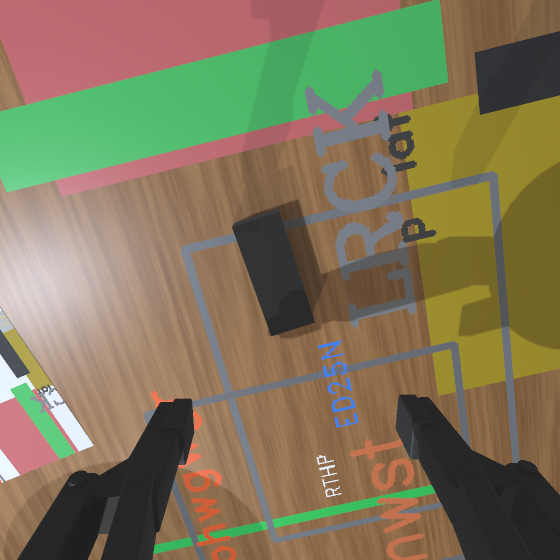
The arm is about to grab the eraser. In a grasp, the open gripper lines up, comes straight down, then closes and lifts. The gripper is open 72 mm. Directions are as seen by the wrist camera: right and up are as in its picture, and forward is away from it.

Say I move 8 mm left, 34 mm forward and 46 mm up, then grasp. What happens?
It's held firmly, and lifts cleanly.

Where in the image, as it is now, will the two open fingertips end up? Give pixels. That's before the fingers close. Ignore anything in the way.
(190, 283) and (355, 282)

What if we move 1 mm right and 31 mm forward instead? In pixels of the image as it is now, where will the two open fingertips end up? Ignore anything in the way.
(212, 391) and (379, 388)

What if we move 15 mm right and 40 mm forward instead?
(245, 385) and (403, 383)
